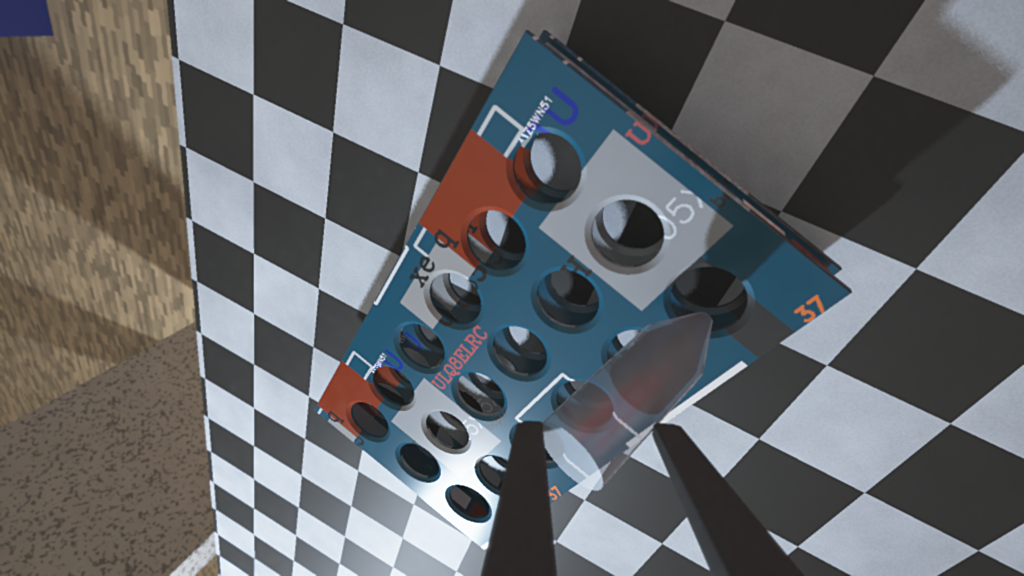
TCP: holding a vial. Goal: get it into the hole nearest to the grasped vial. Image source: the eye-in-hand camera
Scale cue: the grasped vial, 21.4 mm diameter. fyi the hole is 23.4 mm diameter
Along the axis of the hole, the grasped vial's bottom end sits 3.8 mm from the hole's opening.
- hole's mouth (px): (707, 301)
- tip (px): (704, 318)
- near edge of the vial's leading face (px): (704, 312)
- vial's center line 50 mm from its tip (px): (606, 418)
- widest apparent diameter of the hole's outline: 78 px
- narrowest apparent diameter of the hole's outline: 64 px
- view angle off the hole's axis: 28 degrees
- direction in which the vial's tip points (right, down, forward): [0.72, -0.51, 0.48]
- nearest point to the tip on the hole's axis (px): (707, 307)
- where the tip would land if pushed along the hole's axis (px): (705, 313)
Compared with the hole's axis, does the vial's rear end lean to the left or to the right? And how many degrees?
left, 26 degrees
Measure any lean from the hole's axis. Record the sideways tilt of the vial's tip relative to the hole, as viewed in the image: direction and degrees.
Right, 26°
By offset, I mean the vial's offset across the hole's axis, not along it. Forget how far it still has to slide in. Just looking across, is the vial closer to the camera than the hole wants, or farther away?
farther away
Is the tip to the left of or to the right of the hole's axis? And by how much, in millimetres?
0 mm
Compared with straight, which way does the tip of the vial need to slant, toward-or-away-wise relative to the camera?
Away from the camera
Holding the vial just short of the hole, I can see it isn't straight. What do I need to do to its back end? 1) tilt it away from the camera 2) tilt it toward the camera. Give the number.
2
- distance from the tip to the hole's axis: 4 mm
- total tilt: 28 degrees
